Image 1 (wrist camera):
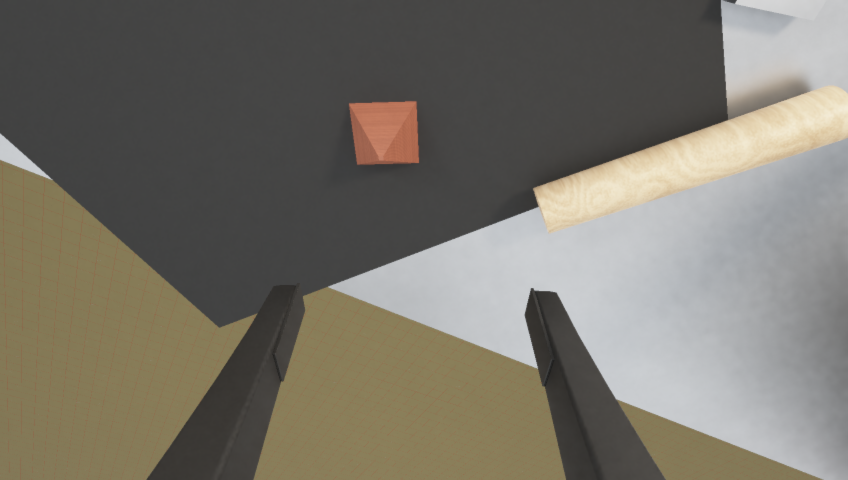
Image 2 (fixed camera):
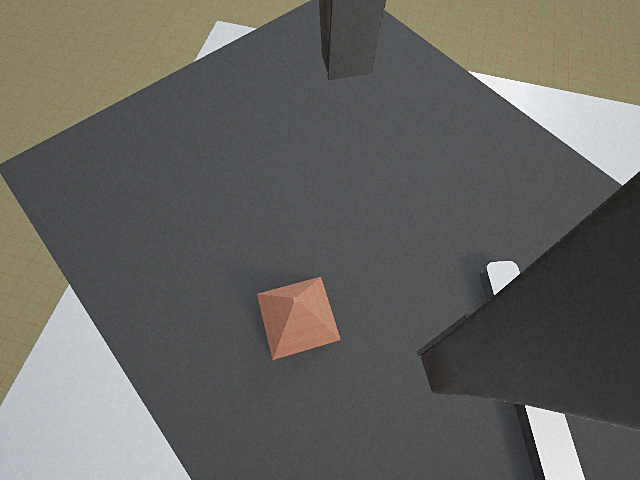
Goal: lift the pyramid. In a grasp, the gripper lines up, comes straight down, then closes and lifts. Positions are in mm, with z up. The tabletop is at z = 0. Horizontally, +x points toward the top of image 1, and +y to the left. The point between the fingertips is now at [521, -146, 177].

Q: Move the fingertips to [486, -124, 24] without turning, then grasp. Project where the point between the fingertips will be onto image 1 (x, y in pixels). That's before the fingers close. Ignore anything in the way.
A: [386, 169]

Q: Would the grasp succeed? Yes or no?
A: No

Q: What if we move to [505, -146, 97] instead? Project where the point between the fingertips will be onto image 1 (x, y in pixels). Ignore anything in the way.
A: [418, 203]

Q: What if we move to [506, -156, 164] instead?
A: [443, 302]

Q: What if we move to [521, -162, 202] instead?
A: [473, 366]

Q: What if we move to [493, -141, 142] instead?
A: [404, 288]

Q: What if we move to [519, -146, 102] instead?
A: [418, 184]

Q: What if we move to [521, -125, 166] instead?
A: [351, 275]

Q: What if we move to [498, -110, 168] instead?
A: [315, 325]

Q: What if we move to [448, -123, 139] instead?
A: [370, 351]
